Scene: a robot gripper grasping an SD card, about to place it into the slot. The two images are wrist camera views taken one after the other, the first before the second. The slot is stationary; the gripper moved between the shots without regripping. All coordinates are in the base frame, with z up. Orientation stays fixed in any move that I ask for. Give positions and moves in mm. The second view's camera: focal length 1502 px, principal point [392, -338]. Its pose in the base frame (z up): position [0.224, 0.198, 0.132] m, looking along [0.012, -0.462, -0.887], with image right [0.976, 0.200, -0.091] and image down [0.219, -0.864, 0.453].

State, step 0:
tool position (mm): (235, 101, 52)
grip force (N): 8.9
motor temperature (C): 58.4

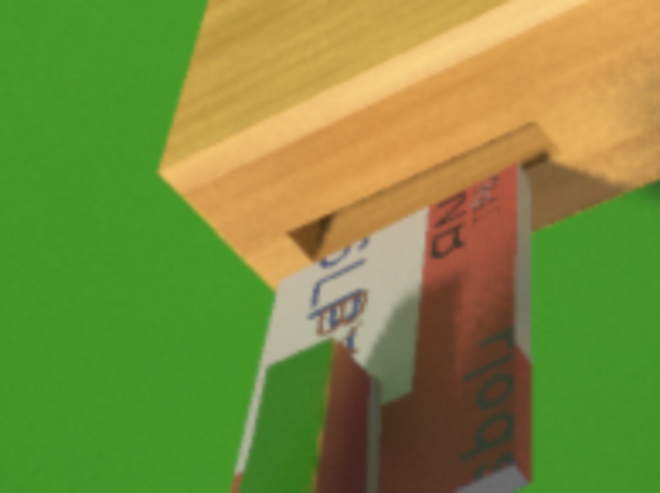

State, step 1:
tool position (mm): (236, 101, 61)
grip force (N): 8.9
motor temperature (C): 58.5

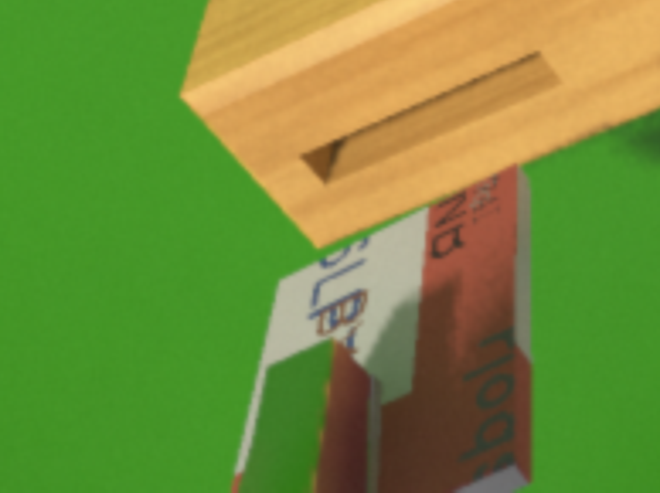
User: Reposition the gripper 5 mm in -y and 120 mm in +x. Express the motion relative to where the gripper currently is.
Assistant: (120, -5, 0)
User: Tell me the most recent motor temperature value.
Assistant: 58.5 C
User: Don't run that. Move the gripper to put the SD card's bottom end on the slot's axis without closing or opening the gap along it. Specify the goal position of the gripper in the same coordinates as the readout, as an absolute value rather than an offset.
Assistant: (237, 102, 61)
